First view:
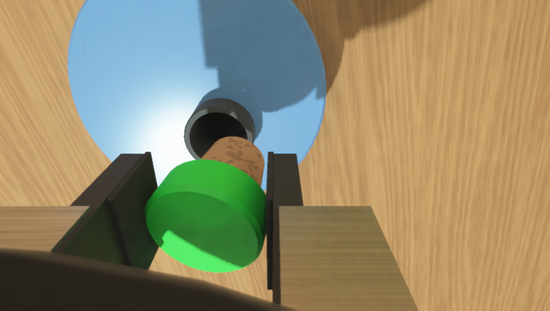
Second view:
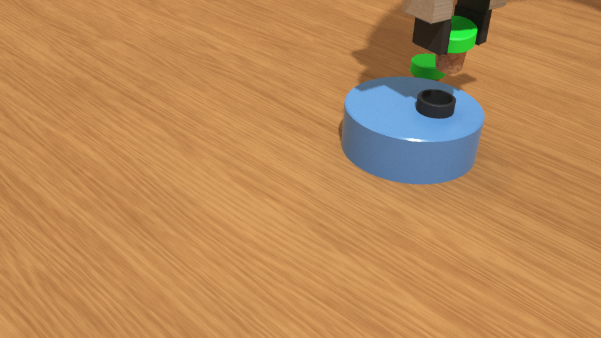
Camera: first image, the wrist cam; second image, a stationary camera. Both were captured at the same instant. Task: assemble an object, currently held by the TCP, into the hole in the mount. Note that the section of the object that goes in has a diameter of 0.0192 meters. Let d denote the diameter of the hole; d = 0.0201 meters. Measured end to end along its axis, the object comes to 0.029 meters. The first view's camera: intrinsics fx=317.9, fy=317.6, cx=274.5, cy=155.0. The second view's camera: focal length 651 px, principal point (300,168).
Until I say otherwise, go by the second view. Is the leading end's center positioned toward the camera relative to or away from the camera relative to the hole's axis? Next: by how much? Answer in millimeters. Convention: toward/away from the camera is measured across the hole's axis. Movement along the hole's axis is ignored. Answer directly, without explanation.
Away, 7.6 mm

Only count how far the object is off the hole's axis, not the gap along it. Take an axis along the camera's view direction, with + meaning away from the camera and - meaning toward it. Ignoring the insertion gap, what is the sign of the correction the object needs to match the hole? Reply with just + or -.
-

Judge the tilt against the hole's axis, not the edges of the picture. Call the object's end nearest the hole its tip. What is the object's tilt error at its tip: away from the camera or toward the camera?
The tip is off by 11.8° away from the camera.

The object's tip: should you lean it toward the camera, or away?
toward

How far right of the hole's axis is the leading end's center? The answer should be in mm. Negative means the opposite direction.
4.0
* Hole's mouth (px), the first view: (218,139)
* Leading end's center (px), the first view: (236,160)
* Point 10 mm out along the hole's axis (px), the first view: (213,153)
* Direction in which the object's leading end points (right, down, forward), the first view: [0.17, -0.55, 0.82]
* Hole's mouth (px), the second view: (436,97)
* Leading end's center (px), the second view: (448,66)
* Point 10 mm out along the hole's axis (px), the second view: (439,83)
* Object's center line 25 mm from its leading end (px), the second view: (453,31)
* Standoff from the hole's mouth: 18.6 mm
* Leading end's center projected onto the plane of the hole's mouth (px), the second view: (444,93)
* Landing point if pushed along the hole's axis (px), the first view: (242,134)

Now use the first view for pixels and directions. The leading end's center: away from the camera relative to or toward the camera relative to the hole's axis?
Toward

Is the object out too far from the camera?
No
